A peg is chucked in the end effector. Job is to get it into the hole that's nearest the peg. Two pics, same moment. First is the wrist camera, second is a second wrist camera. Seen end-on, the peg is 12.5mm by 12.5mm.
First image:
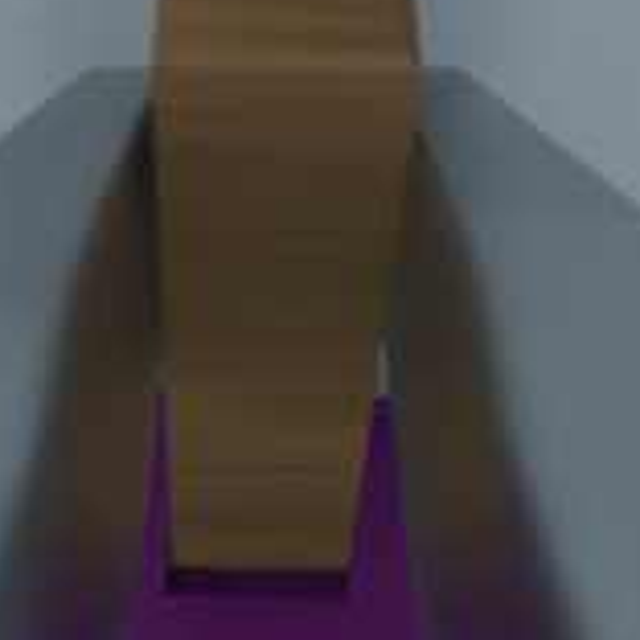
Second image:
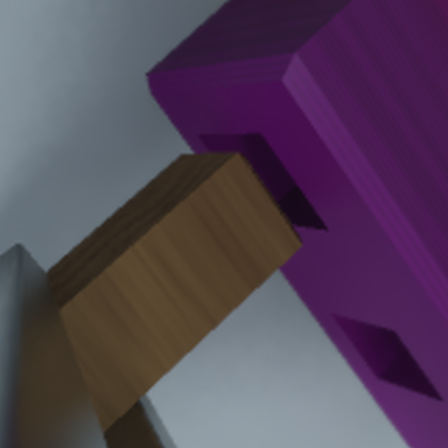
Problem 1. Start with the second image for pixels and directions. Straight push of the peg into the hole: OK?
No. Twist the peg 2° clockwise, as seen from its back end. Then push it straight in.

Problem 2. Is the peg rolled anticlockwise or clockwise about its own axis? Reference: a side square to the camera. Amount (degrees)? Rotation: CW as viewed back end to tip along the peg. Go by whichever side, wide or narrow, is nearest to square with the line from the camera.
Clockwise, 21°

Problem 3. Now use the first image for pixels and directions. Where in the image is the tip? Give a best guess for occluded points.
(260, 495)

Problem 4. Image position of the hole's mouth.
(260, 515)

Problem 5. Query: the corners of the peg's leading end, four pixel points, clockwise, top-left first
(189, 431), (332, 434), (336, 564), (183, 562)

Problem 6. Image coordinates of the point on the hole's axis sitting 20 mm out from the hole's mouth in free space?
(258, 359)

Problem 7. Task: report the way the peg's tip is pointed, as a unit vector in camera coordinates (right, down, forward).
[-0.03, 0.68, 0.73]

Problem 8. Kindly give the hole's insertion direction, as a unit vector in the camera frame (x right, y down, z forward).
[0.00, 0.68, 0.73]

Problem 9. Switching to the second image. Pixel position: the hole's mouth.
(260, 180)

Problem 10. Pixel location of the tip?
(244, 193)

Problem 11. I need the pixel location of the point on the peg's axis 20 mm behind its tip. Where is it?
(111, 313)

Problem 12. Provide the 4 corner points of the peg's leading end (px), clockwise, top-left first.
(192, 154), (242, 153), (299, 235), (244, 229)

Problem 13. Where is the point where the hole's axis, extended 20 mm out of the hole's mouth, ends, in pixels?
(132, 303)

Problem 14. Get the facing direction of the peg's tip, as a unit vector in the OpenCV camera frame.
[0.75, -0.63, 0.22]

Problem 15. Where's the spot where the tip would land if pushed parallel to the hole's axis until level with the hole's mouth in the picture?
(258, 180)

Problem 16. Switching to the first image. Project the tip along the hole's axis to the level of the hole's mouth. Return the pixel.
(260, 511)
